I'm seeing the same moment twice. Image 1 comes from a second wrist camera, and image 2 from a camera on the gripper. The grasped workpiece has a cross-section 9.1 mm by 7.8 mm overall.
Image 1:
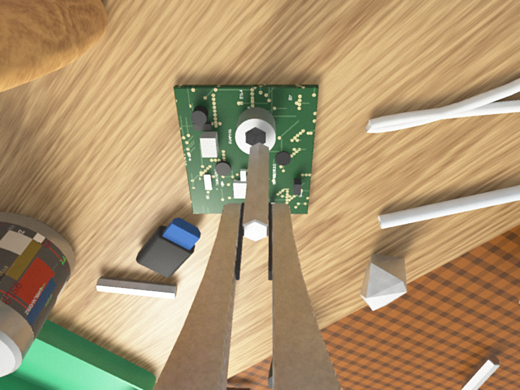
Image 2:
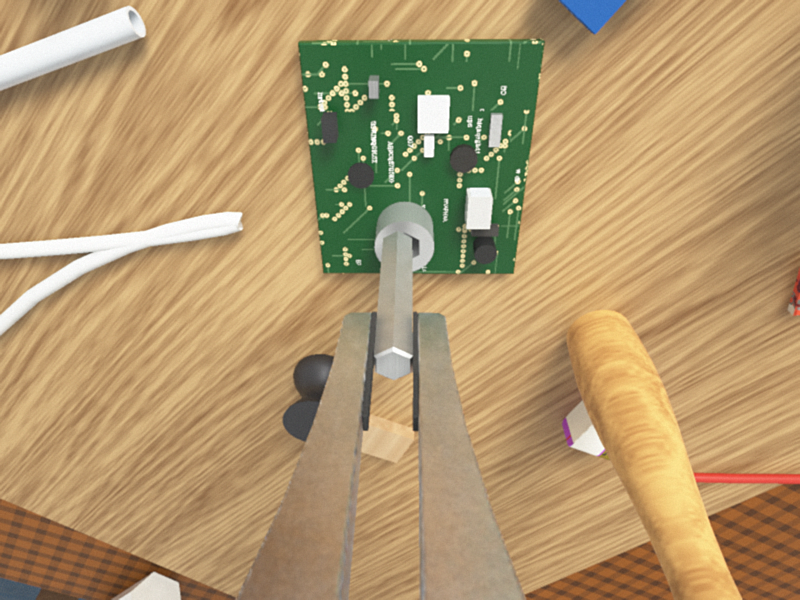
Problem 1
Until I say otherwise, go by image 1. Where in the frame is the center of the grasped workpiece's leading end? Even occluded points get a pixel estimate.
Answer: [259, 151]

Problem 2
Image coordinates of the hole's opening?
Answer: [255, 137]

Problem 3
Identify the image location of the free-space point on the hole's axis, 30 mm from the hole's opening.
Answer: [252, 177]

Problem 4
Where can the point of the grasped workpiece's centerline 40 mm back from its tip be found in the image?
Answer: [256, 213]

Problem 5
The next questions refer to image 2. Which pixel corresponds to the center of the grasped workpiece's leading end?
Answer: [397, 244]

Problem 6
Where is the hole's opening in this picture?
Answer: [404, 247]

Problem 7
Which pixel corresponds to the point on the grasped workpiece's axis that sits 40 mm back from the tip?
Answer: [394, 338]

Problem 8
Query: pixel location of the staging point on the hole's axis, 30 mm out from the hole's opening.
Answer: [402, 312]

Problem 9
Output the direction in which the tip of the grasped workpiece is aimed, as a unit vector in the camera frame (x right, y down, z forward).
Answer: [0.01, -0.59, 0.81]

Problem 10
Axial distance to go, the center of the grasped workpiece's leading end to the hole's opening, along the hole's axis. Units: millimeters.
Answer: 4.7 mm

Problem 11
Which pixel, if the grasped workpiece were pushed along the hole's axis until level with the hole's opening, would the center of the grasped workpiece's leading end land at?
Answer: [398, 235]

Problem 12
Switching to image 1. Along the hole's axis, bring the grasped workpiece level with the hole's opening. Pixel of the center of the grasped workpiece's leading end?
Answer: [259, 145]

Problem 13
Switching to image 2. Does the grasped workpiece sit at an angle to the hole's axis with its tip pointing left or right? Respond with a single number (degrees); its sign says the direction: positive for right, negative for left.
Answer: 0

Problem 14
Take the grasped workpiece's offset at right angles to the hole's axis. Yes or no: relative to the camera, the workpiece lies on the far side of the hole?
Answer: No

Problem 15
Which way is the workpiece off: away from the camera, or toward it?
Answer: toward
